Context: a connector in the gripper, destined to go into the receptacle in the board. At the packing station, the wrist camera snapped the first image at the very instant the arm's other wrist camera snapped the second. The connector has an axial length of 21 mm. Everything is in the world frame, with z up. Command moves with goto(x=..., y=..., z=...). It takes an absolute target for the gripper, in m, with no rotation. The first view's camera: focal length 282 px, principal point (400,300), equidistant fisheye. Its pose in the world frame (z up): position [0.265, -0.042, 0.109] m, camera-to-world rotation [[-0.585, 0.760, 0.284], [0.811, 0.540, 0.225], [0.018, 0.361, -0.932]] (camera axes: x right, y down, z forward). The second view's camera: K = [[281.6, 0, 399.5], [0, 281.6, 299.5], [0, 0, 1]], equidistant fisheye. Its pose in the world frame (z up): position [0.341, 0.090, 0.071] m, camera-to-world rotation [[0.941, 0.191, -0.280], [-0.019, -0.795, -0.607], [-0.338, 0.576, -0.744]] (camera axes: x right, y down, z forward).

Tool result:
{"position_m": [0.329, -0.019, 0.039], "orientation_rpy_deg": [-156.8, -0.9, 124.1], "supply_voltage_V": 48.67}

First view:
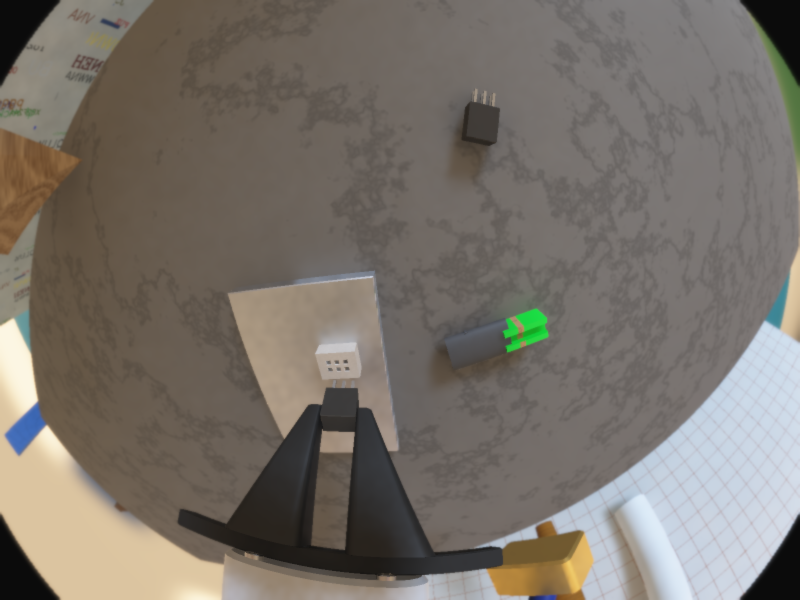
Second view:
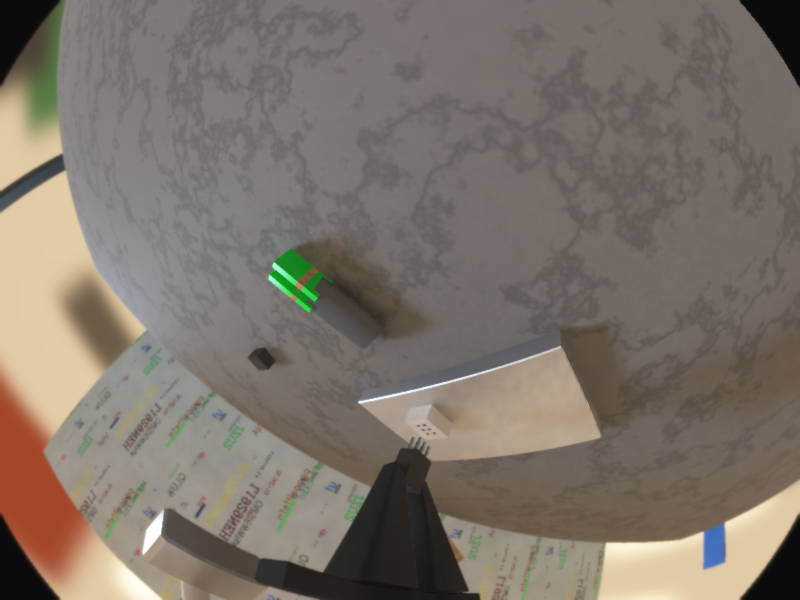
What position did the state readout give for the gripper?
[0.329, -0.019, 0.039]
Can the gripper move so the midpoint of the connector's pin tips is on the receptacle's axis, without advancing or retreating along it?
goto(x=0.329, y=-0.024, z=0.039)
